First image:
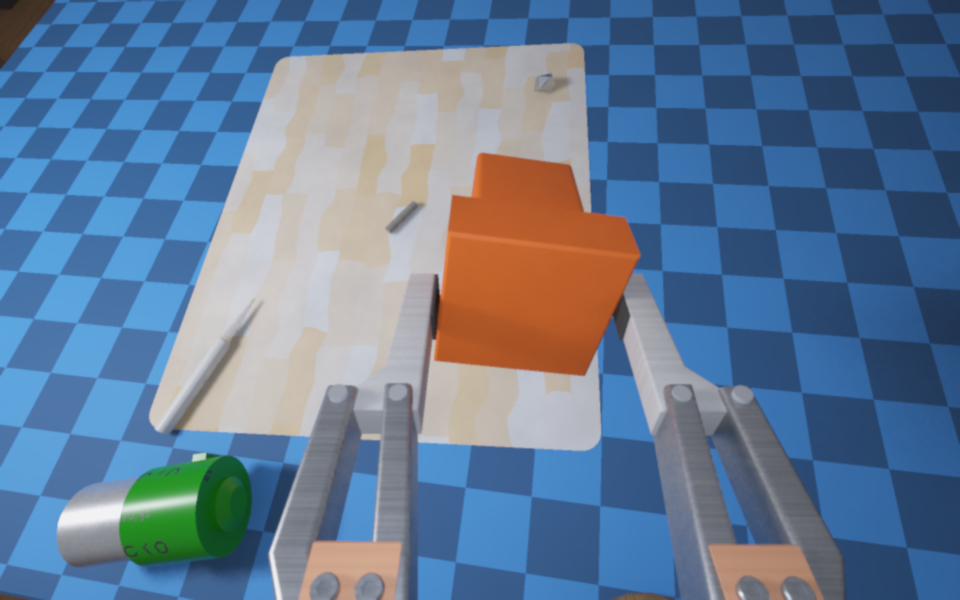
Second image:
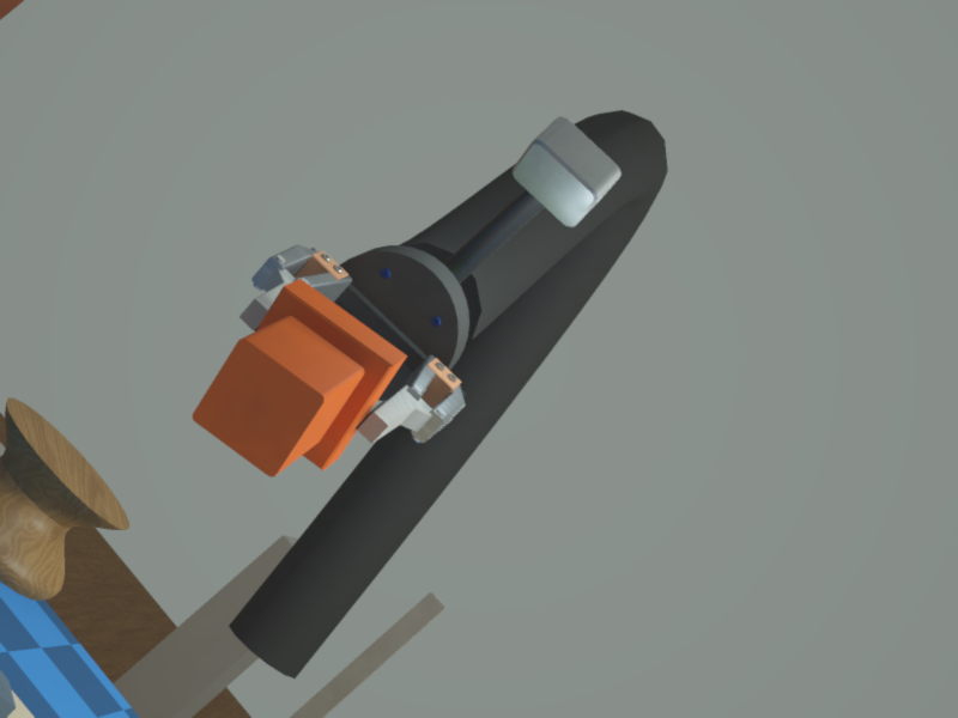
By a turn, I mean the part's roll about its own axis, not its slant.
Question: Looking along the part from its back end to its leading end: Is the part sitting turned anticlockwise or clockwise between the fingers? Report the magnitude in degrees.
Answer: Clockwise, 8°
